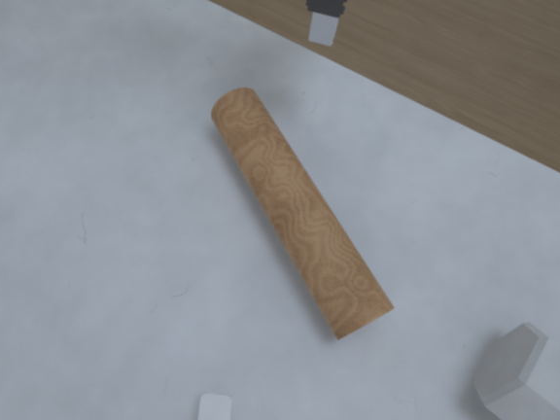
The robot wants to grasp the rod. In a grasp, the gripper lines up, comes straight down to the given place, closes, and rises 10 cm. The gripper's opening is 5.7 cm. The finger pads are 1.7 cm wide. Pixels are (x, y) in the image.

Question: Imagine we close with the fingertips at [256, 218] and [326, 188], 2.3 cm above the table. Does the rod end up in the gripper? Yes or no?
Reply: Yes
